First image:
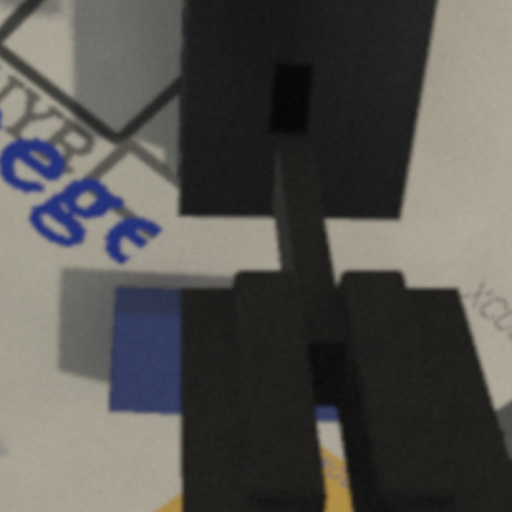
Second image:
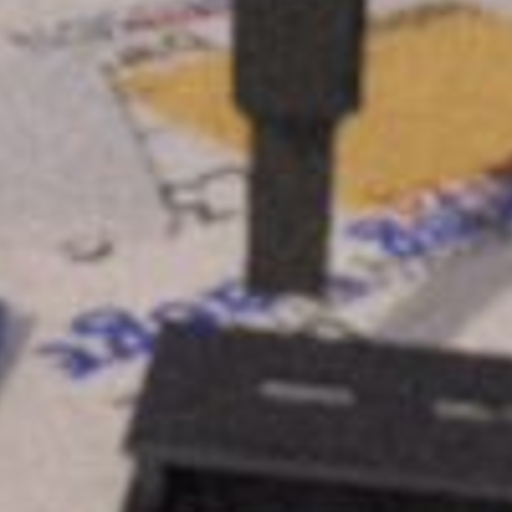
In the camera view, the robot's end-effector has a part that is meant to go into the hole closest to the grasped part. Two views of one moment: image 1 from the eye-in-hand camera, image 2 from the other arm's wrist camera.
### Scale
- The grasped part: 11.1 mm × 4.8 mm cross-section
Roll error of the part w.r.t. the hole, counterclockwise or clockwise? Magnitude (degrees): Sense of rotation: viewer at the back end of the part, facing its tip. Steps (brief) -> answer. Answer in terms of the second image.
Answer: Across its tip, its midline runs from [244, 287] to [328, 292]
Matched to the hole, that would run from [244, 287] to [328, 293]
So it's rolled about 1° counterclockwise
=> Counterclockwise, 1 degree
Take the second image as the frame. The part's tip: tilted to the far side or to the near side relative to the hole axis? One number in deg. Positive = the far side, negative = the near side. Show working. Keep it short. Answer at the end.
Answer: If it were straight, the part would be seen about 63° from end-on
It's seen about 63° from end-on
Its back end leans 63 - 63 = 0°
=> 0
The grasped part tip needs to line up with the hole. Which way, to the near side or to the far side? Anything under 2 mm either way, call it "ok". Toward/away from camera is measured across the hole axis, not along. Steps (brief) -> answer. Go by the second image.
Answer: The second image: tip at [286, 290], hole at [306, 388]
The first image: tip at [291, 175], hole at [291, 99]
Let g be the gap along the axis, d the offset away from the second image's camera, and s the offset to the right in the second image
s ≈ -3.9 mm
In the second image it looks 12.6 mm out along the axis: 0.87 g + 0.5 d = 12.6
In the first image it looks -1.7 mm across the axis (right is positive): -0.98 d + 0.19 s = -1.7
Solving: g = 13.9 mm, d = 1.0 mm
=> ok
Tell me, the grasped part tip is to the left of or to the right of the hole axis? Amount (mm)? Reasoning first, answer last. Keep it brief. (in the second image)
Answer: Tip at [286, 290], hole at [306, 388]
Gap along the axis ≈ 14.0 mm
Pushed straight in, it lands at [278, 381]
Its miss has a component of 28.4 px left
Scale that way ≈ 7.36 px/mm
Offset = 28.4 / 7.36 = 3.9 mm
=> Left, 3.9 mm
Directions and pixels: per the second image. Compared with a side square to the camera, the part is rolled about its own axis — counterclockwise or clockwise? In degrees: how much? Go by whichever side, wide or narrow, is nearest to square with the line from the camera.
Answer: Hard to tell from this view: somewhere between 19 degrees clockwise and 10 degrees counterclockwise. I'd look again from closer, or from another side.
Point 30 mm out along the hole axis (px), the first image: [312, 221]
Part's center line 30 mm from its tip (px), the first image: [313, 326]
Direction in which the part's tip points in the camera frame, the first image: [0.00, -0.59, 0.81]
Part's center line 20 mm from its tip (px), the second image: [292, 151]
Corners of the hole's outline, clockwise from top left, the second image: [264, 372], [352, 382], [350, 403], [260, 393]
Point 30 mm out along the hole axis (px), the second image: [325, 186]
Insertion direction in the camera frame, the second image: [-0.07, 0.90, 0.44]
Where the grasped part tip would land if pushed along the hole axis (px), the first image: [283, 121]
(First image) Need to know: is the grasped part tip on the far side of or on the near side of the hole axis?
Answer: Far side
